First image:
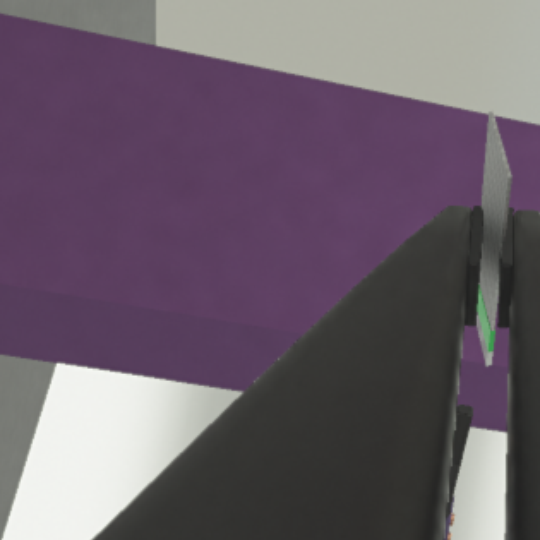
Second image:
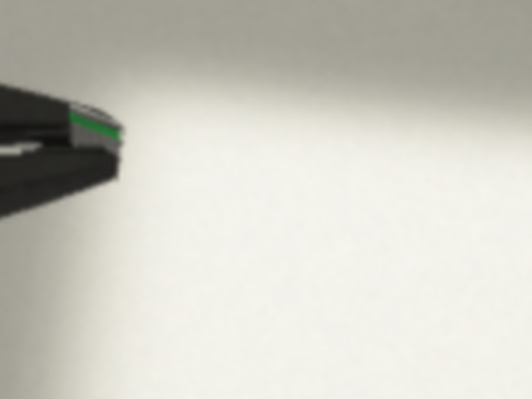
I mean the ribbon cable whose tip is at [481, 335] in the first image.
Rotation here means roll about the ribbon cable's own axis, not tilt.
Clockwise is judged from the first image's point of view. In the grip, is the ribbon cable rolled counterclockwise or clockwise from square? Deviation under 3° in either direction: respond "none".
Counterclockwise
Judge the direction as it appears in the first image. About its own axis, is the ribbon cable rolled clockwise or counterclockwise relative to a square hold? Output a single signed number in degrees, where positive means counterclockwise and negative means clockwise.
15
